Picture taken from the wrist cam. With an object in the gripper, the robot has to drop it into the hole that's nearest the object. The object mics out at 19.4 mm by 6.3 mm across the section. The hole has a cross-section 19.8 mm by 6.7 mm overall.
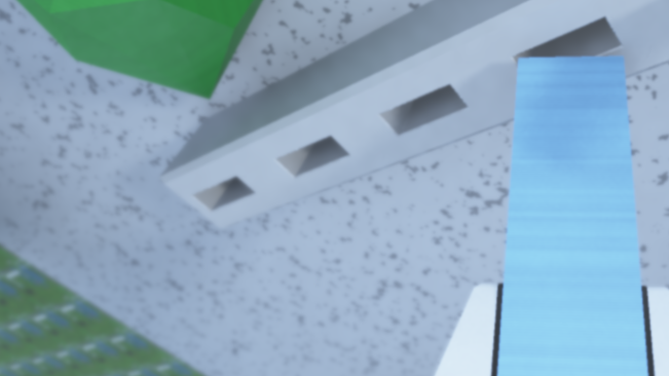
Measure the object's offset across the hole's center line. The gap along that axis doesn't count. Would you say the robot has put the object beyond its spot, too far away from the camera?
Yes
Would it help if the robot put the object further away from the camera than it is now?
No
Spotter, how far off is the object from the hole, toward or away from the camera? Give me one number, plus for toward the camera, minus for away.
-2 mm
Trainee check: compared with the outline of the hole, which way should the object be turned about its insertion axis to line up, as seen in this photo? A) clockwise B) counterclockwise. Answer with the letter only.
B
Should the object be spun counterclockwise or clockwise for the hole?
Counterclockwise
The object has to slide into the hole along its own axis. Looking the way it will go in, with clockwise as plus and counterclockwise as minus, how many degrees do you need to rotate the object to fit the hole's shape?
-29°
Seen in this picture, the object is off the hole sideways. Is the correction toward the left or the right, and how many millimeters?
Toward the left, 2 mm
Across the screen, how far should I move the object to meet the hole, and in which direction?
2 mm to the left
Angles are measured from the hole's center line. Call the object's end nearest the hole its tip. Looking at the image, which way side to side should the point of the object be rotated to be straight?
Right
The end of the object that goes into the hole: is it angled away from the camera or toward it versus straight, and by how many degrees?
Toward the camera, 9°
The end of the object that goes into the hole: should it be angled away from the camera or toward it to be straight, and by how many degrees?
Away from the camera, 9°
